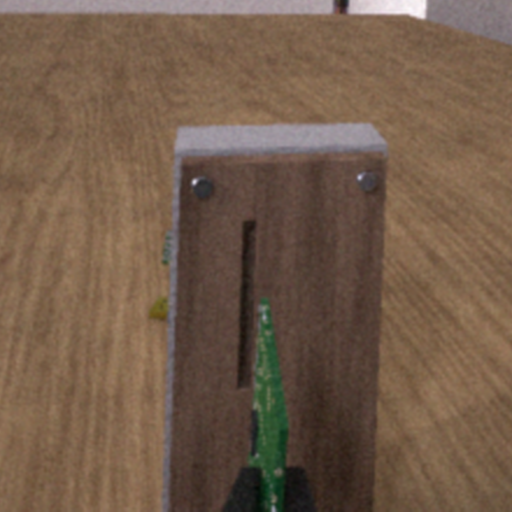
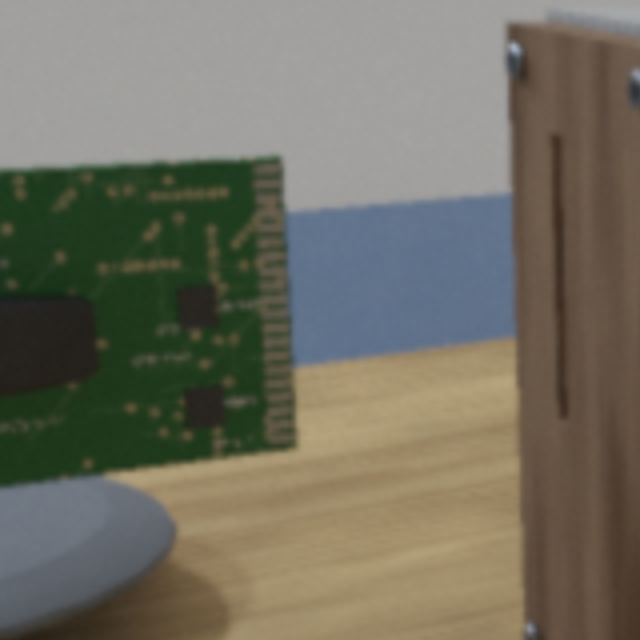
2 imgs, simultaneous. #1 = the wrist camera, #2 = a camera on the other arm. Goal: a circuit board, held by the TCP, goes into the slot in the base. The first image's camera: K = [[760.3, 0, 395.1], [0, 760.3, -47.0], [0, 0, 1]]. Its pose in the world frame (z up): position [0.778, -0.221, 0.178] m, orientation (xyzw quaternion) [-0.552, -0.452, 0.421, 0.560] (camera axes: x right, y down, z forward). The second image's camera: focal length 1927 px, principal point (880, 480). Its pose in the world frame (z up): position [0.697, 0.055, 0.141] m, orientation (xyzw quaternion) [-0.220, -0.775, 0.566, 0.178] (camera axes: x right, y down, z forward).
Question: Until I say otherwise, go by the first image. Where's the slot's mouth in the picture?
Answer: (247, 305)
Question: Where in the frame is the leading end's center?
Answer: (256, 398)
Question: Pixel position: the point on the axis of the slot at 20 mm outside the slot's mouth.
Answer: (251, 346)
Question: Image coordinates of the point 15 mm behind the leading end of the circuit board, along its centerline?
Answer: (261, 446)
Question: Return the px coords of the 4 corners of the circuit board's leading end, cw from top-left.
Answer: (260, 298), (268, 298), (252, 498), (244, 498)
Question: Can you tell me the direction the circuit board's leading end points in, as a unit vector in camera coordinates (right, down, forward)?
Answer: [-0.24, -0.03, 0.97]
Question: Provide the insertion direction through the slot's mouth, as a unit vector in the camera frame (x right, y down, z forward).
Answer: [-0.24, -0.03, 0.97]
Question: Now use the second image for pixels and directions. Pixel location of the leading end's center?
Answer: (289, 305)
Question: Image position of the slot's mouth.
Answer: (559, 282)
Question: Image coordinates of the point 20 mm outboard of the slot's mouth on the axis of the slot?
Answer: (430, 294)
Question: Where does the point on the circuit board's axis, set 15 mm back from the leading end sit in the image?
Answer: (177, 315)
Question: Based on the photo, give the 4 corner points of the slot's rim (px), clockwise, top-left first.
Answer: (551, 134), (560, 137), (567, 424), (558, 419)
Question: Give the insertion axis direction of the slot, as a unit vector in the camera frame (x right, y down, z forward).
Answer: [0.84, -0.14, 0.52]
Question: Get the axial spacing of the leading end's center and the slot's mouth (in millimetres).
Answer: 40
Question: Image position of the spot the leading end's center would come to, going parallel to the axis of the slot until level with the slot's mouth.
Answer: (559, 280)
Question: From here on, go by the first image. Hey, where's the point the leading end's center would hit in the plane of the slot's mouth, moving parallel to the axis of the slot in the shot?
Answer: (247, 304)
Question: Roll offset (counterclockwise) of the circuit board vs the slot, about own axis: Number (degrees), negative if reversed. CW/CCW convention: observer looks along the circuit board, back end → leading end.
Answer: -2
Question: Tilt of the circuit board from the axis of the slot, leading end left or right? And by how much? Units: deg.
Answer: 0°
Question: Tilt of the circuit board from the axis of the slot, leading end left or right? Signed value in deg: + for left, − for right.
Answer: 0
